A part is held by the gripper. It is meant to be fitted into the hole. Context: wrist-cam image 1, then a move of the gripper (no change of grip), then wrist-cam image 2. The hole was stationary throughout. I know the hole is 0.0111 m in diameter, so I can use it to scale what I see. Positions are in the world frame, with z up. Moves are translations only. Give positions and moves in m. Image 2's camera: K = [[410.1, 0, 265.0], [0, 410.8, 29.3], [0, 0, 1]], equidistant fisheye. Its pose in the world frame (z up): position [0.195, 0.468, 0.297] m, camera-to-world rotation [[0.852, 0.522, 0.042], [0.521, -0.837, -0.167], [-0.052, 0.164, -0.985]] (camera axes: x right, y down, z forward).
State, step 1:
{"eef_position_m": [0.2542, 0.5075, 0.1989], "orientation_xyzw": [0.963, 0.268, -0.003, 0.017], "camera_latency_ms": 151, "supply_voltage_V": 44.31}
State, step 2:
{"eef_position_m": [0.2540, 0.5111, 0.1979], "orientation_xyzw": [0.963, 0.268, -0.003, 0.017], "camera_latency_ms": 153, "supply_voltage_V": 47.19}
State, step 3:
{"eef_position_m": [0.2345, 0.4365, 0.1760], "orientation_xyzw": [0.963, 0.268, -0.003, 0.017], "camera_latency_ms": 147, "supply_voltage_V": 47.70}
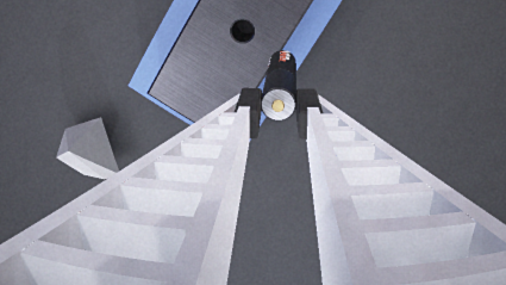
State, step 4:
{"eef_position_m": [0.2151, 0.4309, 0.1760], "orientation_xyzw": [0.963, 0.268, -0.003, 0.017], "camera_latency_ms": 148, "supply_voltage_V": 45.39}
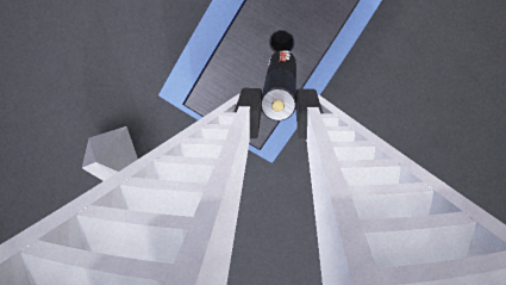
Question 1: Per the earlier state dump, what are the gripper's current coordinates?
[0.2151, 0.4309, 0.1760]

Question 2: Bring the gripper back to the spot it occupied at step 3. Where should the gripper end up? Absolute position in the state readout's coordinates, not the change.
[0.2345, 0.4365, 0.1760]

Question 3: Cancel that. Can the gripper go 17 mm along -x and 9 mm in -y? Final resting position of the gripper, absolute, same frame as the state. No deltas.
[0.1981, 0.4219, 0.1760]

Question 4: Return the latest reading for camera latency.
148 ms
